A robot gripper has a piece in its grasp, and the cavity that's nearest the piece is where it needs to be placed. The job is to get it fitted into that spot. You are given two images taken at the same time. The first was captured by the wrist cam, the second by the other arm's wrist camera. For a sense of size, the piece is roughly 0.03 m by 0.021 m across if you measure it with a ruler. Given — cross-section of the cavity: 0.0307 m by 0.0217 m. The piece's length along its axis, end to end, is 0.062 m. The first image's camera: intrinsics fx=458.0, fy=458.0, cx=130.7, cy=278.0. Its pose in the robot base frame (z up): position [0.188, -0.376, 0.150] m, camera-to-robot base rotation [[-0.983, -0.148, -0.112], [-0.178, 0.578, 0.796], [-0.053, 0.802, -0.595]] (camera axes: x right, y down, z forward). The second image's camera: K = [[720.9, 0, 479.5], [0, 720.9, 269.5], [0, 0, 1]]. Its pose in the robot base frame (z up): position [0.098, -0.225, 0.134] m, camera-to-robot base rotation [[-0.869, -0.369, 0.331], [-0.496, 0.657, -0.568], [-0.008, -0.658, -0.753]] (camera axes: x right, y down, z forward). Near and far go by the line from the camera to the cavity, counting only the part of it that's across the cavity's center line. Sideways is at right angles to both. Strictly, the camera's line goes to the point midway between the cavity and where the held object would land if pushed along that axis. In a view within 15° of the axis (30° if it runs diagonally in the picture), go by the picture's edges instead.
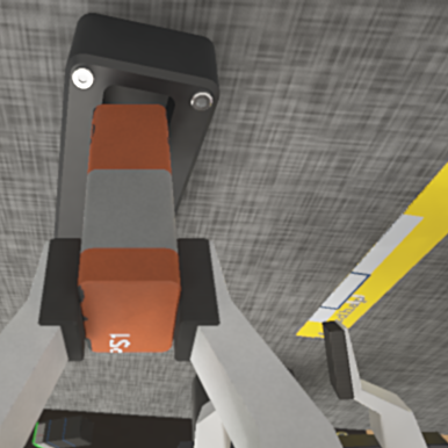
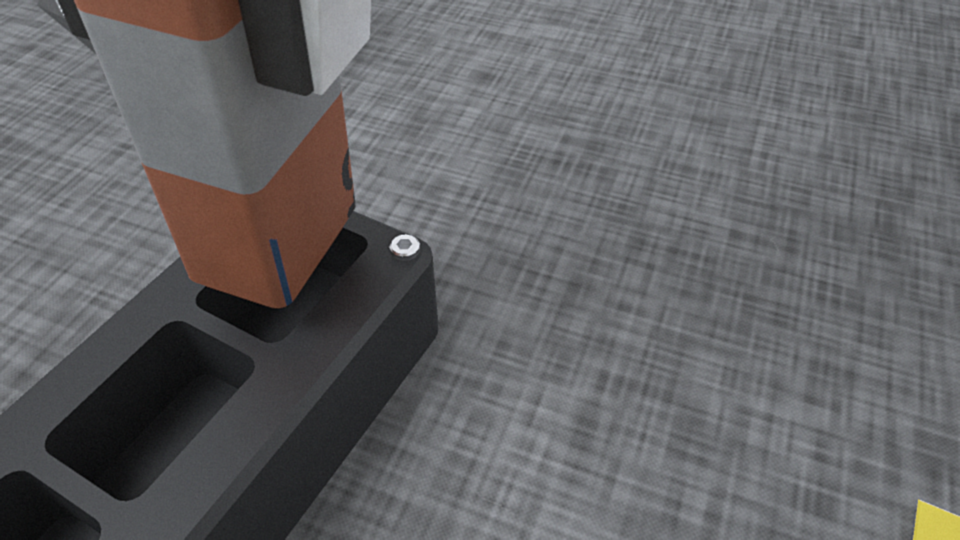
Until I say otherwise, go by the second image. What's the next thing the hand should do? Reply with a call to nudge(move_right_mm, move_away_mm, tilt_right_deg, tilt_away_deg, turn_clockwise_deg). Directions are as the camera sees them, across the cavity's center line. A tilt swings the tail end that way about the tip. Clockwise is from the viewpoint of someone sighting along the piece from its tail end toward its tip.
nudge(-0.4, -0.9, -2, 2, 10)
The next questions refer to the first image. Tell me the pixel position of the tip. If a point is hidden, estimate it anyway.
[129, 147]
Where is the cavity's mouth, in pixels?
[132, 133]
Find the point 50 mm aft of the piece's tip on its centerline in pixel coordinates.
[129, 279]
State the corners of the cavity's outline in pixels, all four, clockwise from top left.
[104, 82], [177, 97], [154, 176], [92, 165]
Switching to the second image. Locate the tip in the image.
[276, 238]
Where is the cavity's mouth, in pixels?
[284, 270]
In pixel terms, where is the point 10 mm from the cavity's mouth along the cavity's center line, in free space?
[273, 235]
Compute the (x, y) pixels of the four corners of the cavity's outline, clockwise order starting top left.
[188, 302], [291, 204], [374, 240], [276, 348]
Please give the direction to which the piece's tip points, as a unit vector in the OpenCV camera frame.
[-0.04, 0.65, 0.76]
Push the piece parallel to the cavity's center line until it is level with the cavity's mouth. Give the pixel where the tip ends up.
[285, 266]
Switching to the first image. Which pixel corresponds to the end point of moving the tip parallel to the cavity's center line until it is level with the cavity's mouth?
[131, 131]
